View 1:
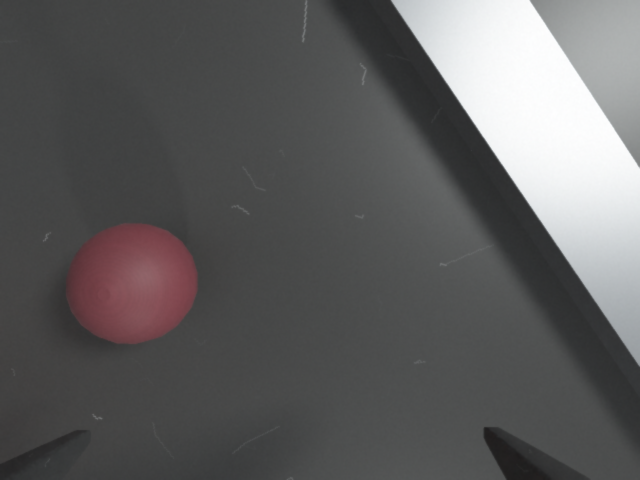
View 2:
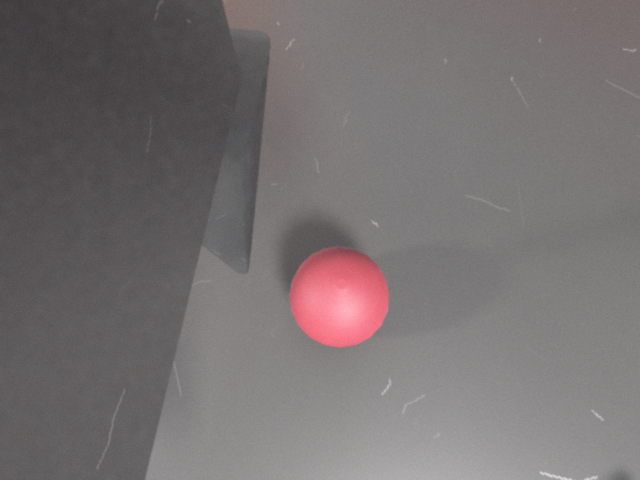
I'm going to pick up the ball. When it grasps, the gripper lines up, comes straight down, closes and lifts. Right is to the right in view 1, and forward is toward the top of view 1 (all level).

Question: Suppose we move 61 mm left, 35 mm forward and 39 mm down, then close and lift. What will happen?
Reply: It's held firmly, and lifts cleanly.

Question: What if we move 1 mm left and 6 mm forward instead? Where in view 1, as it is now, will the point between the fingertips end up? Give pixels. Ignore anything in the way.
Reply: (281, 414)

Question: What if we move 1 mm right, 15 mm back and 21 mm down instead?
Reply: (296, 442)

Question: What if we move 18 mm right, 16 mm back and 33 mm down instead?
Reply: (345, 428)
